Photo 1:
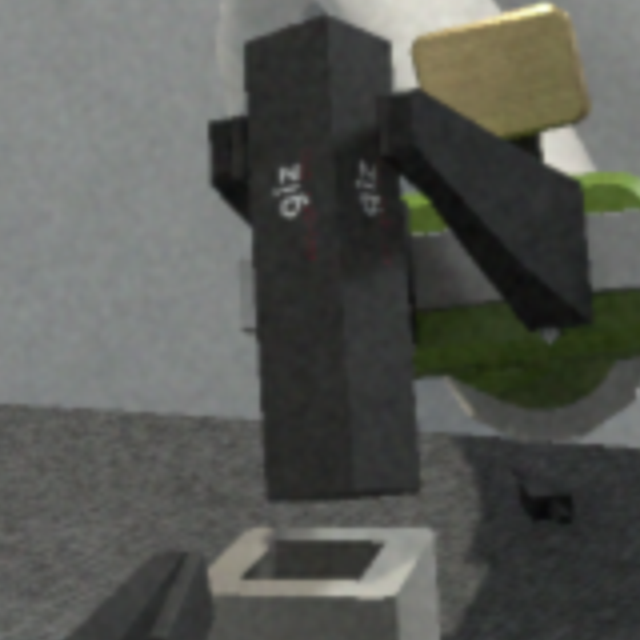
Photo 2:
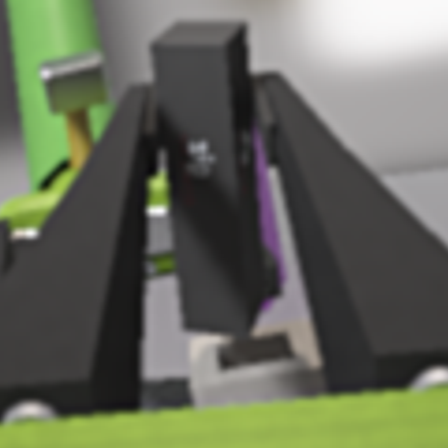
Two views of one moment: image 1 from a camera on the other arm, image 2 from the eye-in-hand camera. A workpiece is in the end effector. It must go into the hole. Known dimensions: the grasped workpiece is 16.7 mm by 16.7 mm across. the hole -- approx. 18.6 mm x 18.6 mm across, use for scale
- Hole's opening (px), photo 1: [315, 559]
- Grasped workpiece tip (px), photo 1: [344, 497]
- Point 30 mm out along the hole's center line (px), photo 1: [299, 366]
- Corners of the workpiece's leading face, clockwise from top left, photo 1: [270, 502], [354, 494], [417, 493], [335, 501]
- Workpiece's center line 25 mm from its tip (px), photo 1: [334, 333]
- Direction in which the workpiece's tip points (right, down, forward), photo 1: [0.07, 1.00, -0.02]
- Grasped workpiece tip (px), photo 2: [225, 315]
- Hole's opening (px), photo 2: [254, 350]
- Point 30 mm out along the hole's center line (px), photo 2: [232, 230]
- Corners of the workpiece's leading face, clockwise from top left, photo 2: [205, 293], [265, 300], [248, 341], [184, 331]
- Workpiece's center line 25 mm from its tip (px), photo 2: [217, 225]
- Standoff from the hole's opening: 9.7 mm
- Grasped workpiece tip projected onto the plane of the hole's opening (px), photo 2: [232, 354]
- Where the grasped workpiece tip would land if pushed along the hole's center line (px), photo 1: [349, 559]
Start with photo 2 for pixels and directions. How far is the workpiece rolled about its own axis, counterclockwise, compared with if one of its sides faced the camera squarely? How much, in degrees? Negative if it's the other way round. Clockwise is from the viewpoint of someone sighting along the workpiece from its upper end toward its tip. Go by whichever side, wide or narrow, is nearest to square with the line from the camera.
-20.4
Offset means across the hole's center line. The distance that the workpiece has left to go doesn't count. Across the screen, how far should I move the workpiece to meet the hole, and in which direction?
5.3 mm to the right
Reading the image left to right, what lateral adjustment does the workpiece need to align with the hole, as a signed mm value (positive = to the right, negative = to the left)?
+5.3 mm
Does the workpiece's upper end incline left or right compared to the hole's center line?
Right
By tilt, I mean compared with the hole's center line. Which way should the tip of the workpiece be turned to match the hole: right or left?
Right
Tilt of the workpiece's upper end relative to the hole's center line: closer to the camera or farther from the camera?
Closer
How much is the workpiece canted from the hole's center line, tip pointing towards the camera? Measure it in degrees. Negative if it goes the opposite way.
-17.7
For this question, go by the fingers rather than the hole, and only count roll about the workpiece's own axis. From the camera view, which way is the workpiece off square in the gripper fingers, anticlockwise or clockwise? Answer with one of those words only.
clockwise
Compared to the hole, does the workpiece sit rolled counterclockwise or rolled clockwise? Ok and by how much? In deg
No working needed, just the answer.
22.3° clockwise
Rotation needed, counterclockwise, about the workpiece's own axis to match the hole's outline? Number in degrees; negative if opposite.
22.3
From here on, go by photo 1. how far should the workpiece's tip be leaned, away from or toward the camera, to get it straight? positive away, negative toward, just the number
+18.2°
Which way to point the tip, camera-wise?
Away from the camera.
